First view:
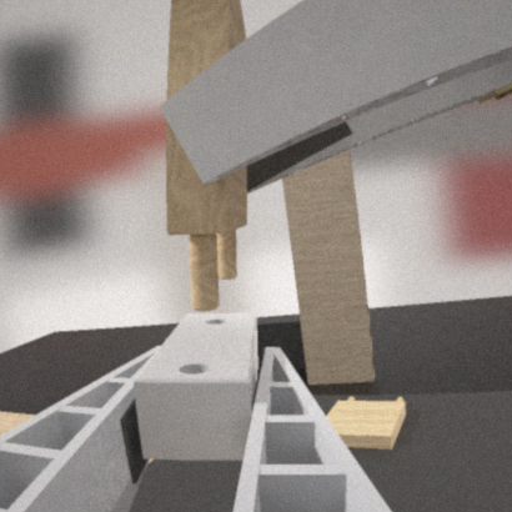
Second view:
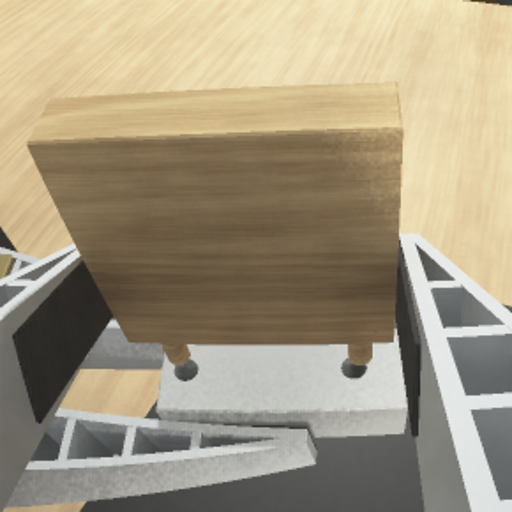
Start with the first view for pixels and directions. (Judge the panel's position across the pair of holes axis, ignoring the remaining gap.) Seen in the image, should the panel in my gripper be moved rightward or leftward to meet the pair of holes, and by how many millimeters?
Leftward, 3.5 mm

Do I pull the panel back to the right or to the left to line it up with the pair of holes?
left

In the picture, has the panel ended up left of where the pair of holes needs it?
No

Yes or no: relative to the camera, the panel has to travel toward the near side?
Yes

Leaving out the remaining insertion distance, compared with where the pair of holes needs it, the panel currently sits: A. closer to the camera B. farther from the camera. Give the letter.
B
